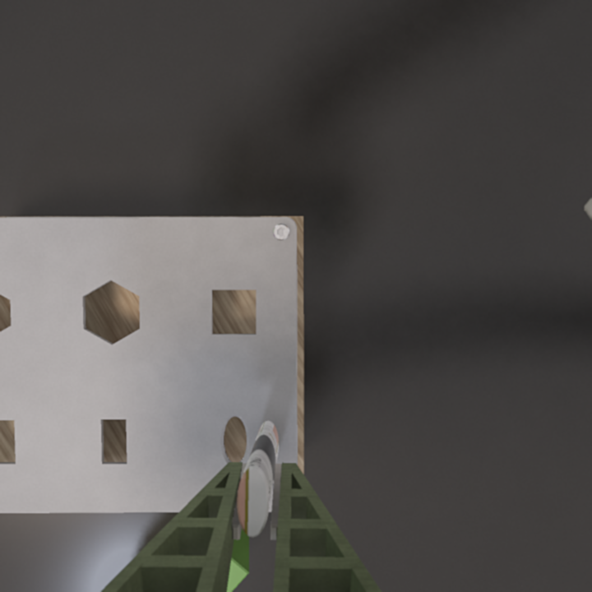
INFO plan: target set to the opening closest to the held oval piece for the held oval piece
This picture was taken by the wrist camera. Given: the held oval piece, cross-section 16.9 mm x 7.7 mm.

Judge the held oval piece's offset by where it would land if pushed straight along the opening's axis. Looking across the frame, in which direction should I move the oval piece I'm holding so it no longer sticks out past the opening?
To the left.

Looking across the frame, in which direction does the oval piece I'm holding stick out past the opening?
To the right.

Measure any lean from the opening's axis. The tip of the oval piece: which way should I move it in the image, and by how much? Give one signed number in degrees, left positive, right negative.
1.6°

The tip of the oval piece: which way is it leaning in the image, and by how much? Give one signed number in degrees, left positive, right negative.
-1.6°

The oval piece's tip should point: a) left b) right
a

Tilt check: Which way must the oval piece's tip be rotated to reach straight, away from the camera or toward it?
The tip must be rotated 5.1° toward the camera.

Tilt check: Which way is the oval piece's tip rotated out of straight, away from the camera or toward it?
The tip is rotated 5.1° away from the camera.

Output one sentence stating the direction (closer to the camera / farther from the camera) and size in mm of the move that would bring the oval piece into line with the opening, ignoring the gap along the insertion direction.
Move it 3.3 mm farther from the camera.
